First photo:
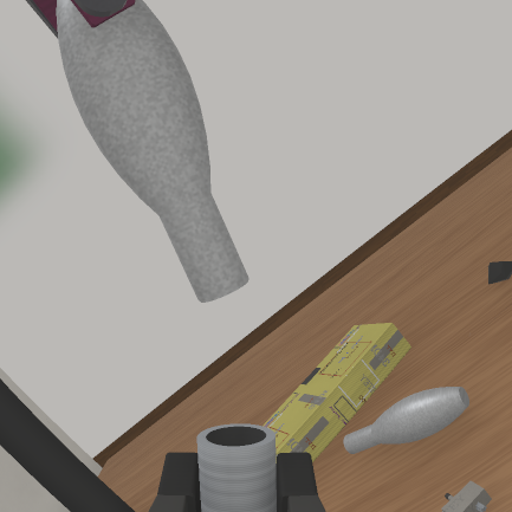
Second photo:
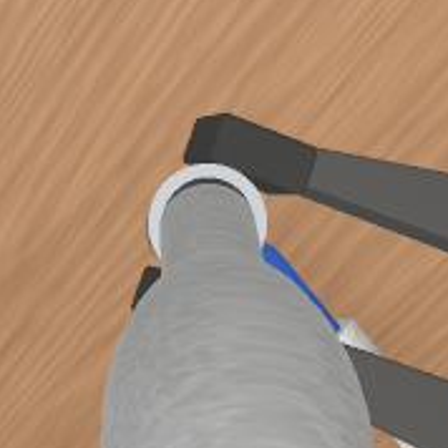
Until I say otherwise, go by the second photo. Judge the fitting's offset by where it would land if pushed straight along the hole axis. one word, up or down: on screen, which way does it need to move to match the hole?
up
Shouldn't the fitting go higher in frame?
Yes
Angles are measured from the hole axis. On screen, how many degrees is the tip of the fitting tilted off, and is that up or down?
23.0°, up
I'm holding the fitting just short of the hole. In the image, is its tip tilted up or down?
Up
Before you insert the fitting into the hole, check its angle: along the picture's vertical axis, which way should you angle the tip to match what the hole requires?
Down
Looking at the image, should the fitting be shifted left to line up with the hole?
No
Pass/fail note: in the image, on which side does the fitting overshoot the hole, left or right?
Left
